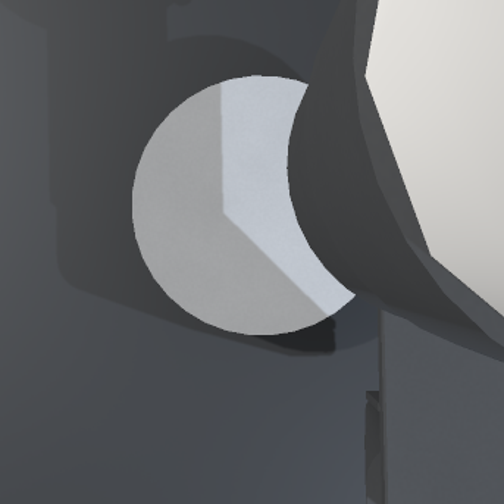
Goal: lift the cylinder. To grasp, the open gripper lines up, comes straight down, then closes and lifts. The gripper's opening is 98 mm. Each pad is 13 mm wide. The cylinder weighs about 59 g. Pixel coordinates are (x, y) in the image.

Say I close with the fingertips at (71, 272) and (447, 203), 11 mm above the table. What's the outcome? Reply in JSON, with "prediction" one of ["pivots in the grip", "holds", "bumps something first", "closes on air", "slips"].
{"prediction": "holds"}
